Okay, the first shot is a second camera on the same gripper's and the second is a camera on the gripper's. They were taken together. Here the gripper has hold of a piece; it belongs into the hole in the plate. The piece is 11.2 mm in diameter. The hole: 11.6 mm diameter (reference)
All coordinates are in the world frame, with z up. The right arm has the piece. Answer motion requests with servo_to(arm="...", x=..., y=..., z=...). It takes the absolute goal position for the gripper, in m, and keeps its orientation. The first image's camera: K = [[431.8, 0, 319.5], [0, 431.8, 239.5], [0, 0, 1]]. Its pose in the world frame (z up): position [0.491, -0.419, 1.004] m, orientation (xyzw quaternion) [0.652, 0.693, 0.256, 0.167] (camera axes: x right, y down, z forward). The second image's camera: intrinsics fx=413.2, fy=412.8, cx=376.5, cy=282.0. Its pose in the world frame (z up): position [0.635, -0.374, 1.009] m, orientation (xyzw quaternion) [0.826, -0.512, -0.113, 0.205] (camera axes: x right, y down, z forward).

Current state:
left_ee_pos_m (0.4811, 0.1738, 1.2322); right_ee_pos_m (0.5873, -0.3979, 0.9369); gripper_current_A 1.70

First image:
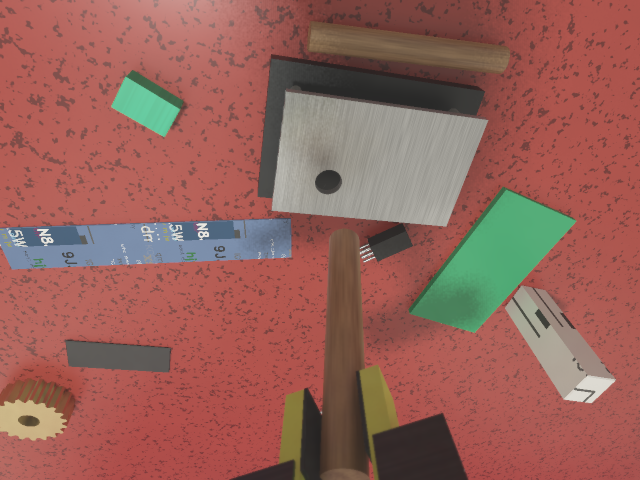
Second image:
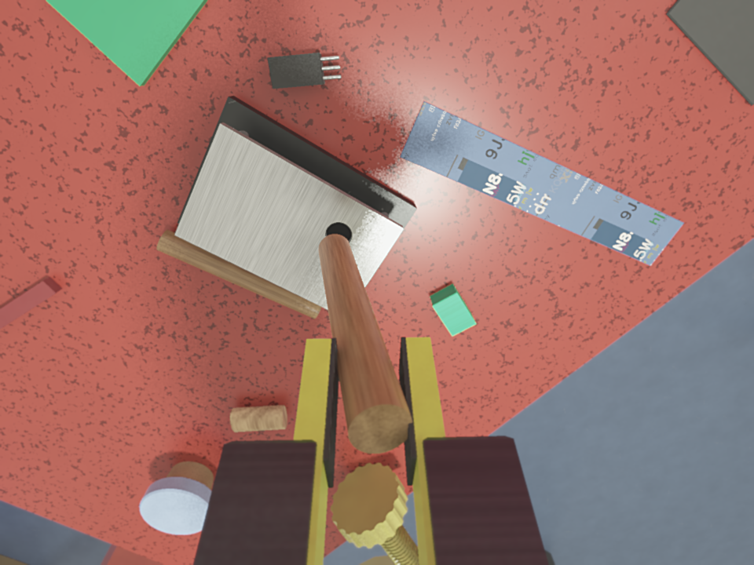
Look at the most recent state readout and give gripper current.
1.70 A
